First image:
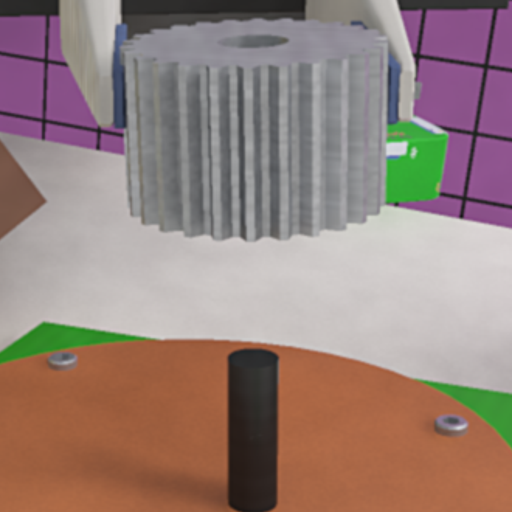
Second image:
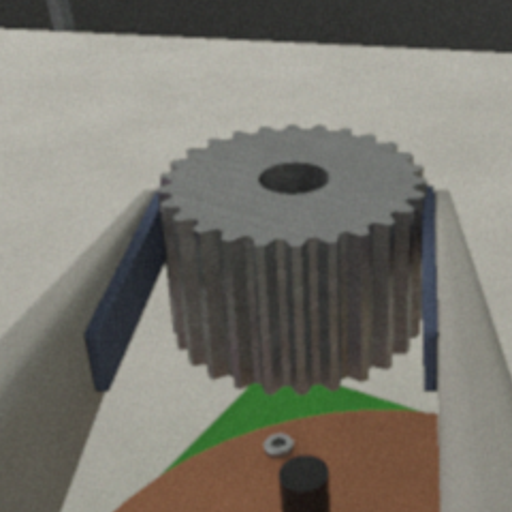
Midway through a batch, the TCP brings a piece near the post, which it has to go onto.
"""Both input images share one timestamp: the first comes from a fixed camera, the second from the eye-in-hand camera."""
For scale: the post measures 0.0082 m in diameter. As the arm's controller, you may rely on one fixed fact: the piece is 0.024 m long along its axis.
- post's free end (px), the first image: (253, 357)
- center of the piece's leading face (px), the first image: (255, 201)
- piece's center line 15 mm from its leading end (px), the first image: (254, 101)
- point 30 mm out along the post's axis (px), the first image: (253, 174)
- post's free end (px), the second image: (303, 472)
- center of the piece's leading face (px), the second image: (299, 315)
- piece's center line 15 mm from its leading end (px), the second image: (296, 231)
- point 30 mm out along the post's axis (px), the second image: (294, 320)
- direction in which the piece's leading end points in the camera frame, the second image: [-0.03, 0.88, 0.48]
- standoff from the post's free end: 27.3 mm
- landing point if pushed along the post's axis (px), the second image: (307, 450)
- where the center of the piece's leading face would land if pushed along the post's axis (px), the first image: (255, 370)

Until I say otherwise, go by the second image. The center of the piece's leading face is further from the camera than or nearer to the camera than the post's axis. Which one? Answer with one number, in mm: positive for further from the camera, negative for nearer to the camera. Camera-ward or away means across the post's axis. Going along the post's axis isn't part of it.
5.0

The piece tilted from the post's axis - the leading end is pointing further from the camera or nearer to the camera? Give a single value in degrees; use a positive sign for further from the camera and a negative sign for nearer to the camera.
0.2

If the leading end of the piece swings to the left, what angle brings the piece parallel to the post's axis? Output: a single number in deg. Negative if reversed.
-1.0
